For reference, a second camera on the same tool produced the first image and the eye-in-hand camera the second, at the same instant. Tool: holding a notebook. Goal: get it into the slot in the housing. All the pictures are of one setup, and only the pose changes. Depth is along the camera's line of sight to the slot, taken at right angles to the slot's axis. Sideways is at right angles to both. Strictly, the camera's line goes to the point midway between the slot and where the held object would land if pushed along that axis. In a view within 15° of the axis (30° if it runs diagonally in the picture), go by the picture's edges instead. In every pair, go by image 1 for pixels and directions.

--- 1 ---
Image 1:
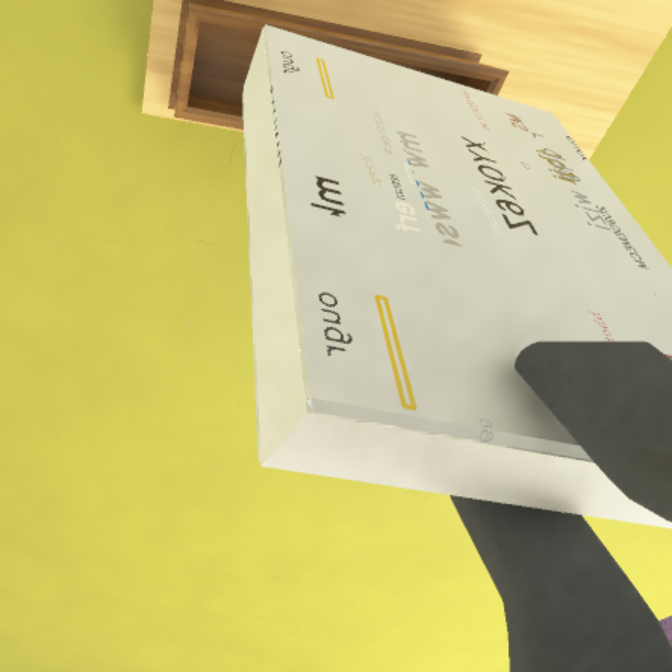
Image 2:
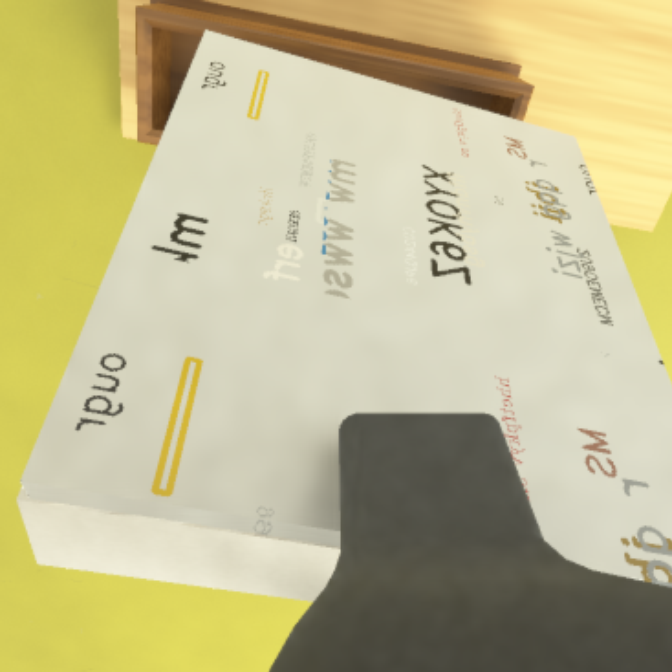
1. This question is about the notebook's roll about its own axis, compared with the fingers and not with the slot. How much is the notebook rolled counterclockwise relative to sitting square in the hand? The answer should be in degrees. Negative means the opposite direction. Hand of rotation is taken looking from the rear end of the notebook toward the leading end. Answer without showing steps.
-14.5

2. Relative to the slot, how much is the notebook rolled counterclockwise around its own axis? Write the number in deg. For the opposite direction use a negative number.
-4.7

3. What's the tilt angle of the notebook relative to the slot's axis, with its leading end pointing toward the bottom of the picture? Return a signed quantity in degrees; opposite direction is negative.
-16.3

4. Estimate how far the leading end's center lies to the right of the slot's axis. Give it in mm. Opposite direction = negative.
11

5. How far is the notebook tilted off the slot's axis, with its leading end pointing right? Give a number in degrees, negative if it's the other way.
2.5

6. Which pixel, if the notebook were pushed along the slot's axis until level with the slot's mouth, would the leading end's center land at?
[381, 92]

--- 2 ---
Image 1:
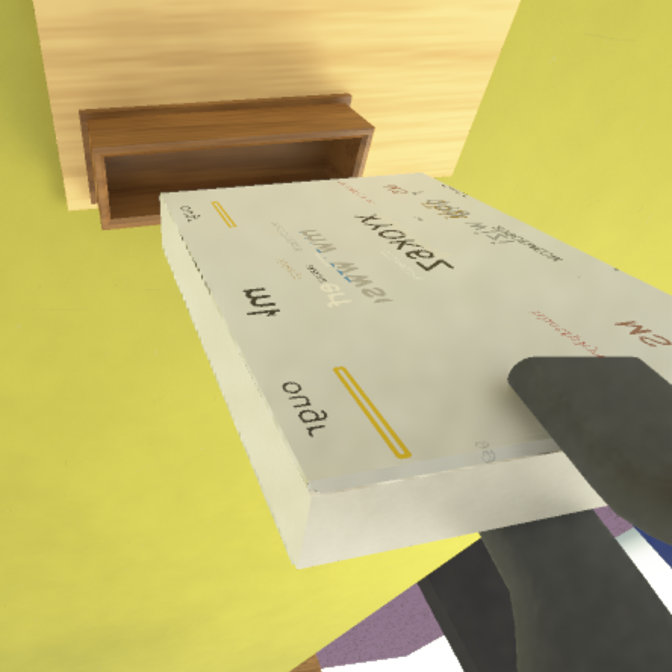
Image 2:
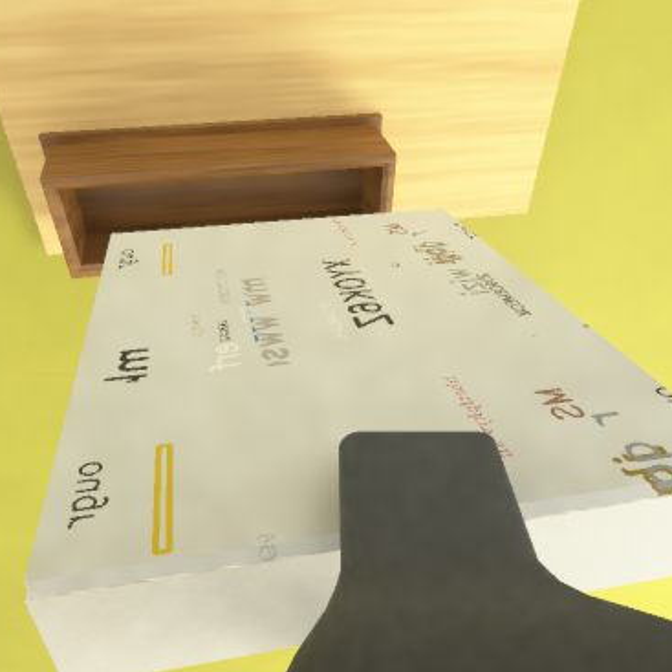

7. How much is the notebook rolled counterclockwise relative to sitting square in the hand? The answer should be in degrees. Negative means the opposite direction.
0.8

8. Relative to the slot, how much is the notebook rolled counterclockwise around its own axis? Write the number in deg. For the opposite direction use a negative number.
-0.4

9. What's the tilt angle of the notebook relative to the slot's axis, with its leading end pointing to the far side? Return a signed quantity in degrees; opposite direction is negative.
7.1

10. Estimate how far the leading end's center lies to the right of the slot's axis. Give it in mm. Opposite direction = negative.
8

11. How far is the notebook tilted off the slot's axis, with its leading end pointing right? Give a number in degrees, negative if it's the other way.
-5.1

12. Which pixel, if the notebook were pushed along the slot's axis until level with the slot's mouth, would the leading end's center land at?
[269, 178]

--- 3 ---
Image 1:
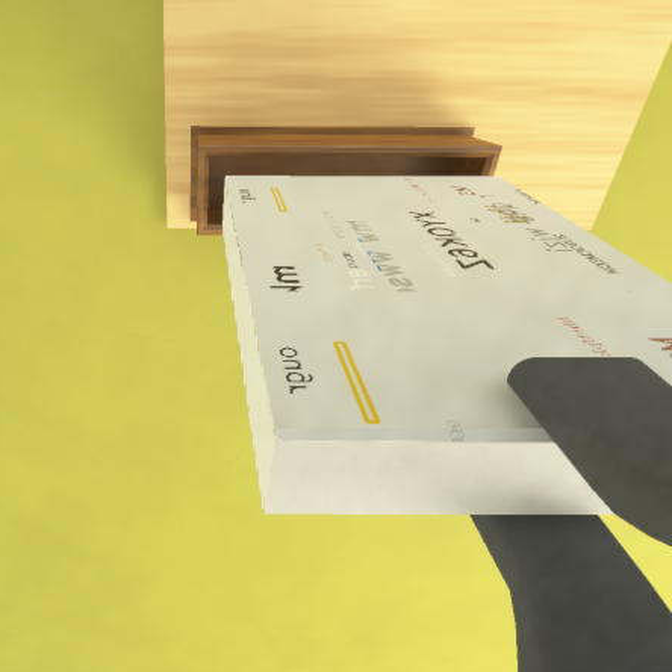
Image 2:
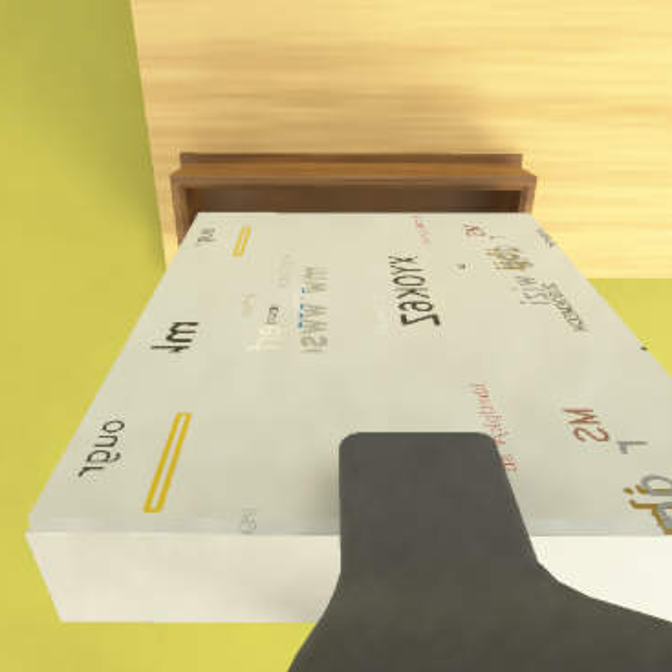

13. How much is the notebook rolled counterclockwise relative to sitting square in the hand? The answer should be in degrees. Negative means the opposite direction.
0.0

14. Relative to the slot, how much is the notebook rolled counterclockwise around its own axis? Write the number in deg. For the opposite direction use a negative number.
0.0

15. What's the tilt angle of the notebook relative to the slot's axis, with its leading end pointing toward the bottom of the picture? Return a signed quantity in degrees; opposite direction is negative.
-5.4

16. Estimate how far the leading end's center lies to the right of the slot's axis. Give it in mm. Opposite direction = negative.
2

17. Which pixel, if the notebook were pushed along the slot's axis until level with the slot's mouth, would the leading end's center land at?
[350, 198]

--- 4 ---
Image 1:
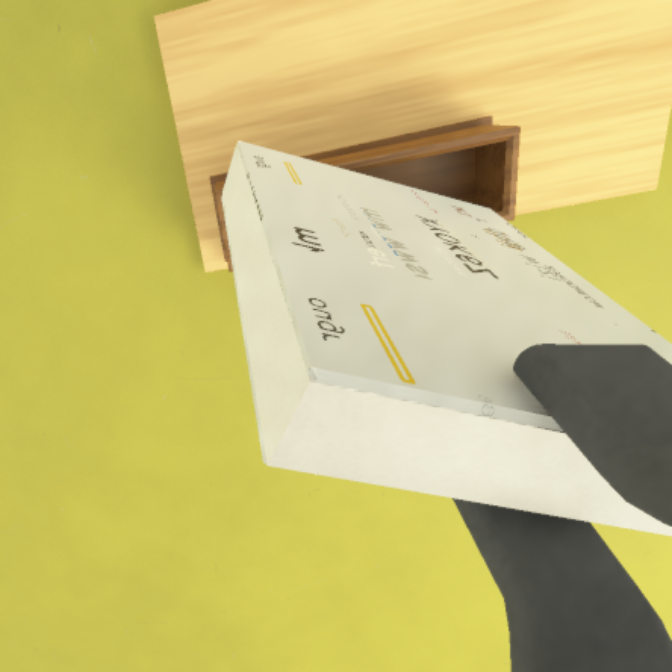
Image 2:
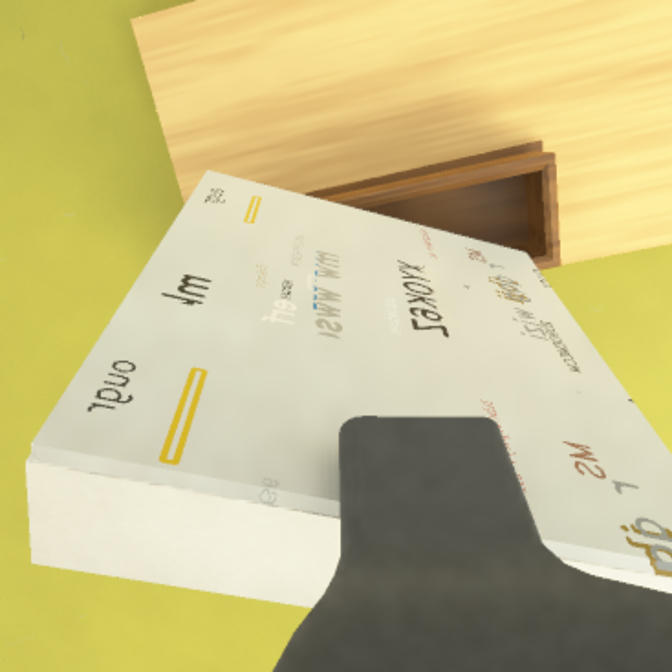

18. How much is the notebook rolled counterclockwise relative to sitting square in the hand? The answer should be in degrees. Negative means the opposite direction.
-13.9

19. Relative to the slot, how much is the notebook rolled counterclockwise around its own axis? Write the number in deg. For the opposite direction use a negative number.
-26.5

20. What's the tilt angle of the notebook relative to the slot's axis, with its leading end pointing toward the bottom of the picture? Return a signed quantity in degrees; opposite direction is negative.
-10.7

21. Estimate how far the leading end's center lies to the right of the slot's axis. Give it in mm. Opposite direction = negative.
-4

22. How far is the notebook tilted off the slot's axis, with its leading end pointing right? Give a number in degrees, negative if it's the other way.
-4.6

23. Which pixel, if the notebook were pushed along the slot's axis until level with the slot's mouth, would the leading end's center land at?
[351, 198]

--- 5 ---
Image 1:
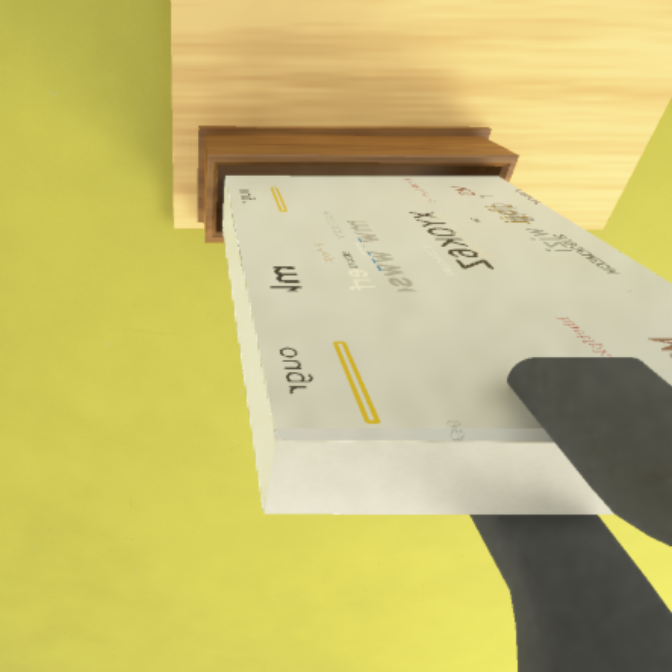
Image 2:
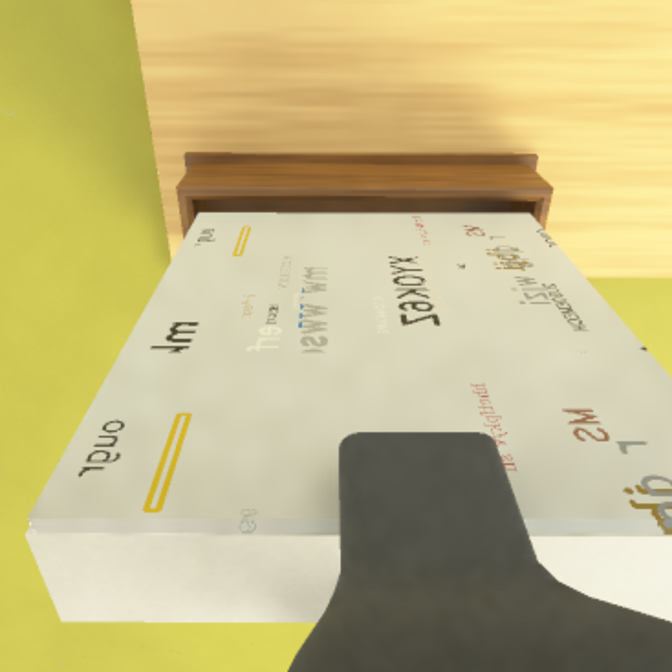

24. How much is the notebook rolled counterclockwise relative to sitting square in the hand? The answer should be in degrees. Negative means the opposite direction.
0.0

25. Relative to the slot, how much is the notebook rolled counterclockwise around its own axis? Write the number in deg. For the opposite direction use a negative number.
0.0

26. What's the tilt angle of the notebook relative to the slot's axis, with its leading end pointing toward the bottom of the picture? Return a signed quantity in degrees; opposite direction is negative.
0.0

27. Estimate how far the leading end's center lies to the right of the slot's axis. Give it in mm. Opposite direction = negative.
0

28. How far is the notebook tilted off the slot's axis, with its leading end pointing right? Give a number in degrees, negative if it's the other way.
0.0

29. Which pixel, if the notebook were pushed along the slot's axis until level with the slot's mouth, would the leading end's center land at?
[354, 201]
